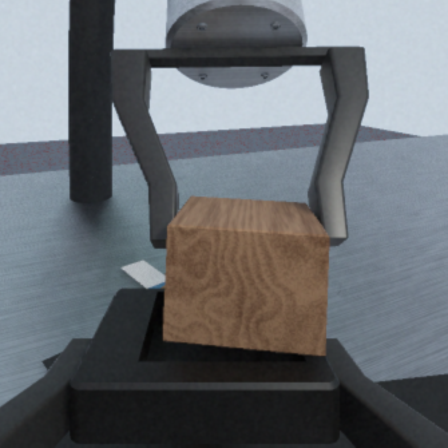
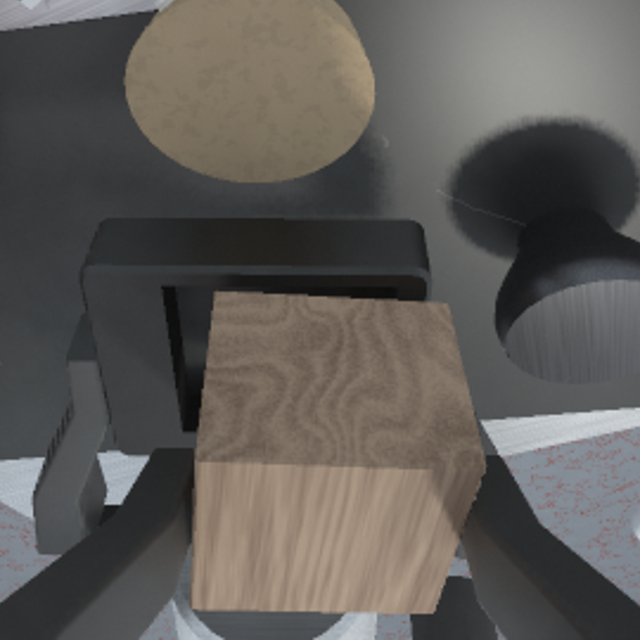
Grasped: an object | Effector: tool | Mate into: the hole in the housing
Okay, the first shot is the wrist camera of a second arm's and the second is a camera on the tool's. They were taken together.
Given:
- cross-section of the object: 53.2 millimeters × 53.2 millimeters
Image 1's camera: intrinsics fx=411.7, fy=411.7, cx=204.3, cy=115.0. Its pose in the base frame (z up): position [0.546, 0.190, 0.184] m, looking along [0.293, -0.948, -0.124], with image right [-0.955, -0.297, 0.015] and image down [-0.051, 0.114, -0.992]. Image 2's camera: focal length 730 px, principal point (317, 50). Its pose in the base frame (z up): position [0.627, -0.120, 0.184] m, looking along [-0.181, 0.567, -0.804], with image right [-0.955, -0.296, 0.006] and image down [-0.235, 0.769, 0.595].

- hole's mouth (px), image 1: (219, 320)
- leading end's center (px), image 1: (243, 312)
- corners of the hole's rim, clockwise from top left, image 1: (157, 291), (277, 291), (306, 362), (137, 362)
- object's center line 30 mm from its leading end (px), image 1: (246, 235)
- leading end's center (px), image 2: (320, 372)
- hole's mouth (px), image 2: (282, 365)
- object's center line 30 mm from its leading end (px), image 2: (325, 497)
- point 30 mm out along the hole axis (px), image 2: (274, 486)
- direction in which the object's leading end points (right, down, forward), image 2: [-0.03, -0.48, 0.88]
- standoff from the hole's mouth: 2.7 mm
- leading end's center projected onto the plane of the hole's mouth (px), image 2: (320, 362)
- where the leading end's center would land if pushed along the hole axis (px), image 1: (243, 319)
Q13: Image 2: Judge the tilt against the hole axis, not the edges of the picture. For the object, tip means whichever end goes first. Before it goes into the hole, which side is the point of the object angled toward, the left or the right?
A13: It's angled toward the left.
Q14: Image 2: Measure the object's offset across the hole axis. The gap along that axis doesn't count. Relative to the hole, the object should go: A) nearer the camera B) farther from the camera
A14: B
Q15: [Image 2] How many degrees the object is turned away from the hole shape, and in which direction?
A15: 6° clockwise
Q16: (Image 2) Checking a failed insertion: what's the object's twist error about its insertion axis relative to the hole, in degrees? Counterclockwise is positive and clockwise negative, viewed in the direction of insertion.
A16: -6°
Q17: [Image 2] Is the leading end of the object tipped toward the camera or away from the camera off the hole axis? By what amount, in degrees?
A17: 0 degrees
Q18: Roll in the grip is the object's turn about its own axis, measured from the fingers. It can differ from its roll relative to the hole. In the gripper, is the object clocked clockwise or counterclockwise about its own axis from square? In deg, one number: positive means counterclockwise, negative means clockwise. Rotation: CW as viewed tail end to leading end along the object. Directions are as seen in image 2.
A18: -6
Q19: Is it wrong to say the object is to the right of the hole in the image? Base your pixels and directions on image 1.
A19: No
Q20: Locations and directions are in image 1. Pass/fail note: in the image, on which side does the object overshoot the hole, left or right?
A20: Right
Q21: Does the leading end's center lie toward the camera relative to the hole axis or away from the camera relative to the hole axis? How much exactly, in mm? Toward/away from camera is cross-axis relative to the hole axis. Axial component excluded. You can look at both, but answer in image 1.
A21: away, 1.7 mm
